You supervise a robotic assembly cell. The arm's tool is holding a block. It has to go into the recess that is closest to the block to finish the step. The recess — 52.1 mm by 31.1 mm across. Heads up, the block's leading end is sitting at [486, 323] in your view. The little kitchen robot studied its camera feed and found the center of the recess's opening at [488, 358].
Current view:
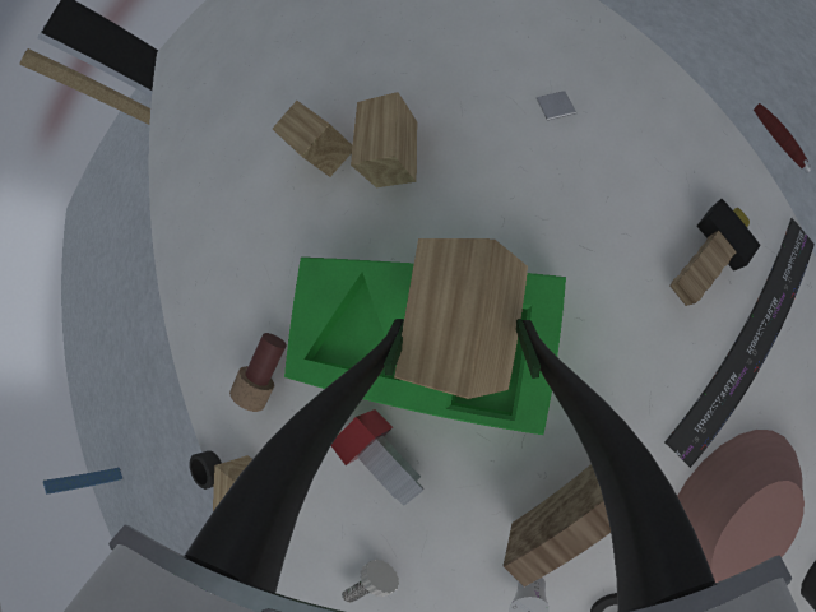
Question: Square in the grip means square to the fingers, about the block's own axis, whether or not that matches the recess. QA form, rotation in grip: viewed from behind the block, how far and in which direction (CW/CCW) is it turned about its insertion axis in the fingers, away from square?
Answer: 10° CW

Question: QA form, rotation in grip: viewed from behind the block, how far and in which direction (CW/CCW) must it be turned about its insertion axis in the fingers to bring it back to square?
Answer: 10° CCW

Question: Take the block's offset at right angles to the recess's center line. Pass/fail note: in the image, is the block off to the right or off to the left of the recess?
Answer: Off to the right

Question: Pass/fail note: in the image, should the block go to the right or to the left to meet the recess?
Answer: To the left

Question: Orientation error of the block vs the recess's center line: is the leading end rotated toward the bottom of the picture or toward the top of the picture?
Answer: down

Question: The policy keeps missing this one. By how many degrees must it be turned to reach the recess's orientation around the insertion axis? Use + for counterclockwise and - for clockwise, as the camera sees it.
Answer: 2°

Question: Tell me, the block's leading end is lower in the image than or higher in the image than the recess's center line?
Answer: higher

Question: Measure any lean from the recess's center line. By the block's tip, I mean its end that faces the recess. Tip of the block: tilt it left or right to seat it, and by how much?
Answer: Left by 15°

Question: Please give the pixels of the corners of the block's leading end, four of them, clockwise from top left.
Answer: [466, 264], [527, 267], [507, 388], [447, 374]

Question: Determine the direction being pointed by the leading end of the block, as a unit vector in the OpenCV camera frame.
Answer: [0.59, 0.14, 0.80]

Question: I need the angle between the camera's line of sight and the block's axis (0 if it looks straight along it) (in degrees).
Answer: 24

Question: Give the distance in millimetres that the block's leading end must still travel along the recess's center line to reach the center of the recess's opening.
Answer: Can't tell exactly when looking along the axis: roughly 13 to 31 mm. A look from the side would settle it.

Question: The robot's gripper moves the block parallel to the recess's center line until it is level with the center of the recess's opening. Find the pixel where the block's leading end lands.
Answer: [492, 325]

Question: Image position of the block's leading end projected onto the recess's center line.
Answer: [482, 361]
